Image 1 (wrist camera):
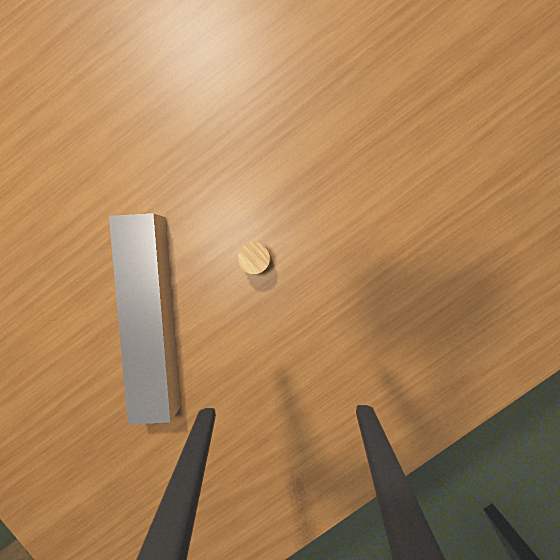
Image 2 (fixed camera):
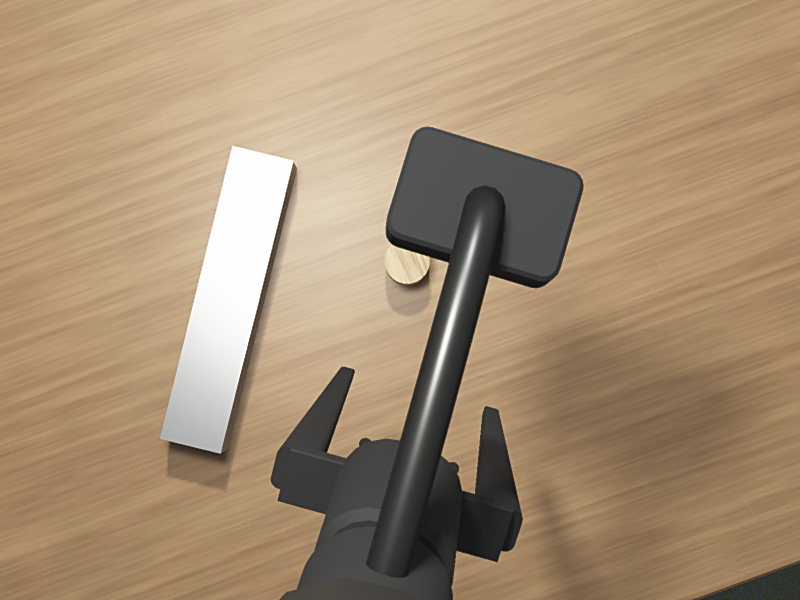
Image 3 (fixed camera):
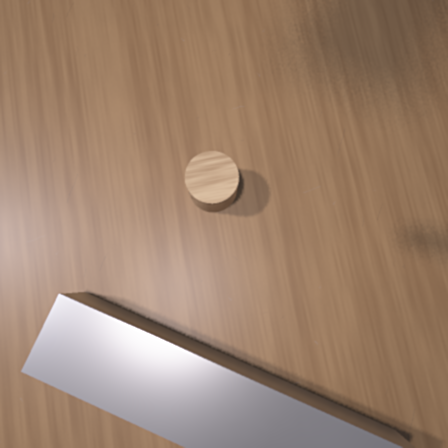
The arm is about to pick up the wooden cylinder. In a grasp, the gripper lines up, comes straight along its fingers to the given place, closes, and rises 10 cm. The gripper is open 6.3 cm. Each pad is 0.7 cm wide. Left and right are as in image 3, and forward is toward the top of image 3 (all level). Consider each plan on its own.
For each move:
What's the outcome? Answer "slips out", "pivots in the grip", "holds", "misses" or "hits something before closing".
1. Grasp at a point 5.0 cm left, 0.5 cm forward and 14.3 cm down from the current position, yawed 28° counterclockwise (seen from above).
misses
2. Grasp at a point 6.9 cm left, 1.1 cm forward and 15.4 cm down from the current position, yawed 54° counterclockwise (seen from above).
holds
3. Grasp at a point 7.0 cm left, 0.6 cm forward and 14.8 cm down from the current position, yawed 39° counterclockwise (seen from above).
holds
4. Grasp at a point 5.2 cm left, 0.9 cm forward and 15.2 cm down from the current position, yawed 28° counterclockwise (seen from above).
misses
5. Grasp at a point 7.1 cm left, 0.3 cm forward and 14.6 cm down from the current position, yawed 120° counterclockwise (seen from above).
holds
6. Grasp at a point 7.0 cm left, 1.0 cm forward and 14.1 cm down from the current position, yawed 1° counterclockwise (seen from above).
holds
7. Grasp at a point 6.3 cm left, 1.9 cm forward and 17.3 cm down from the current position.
hits something before closing
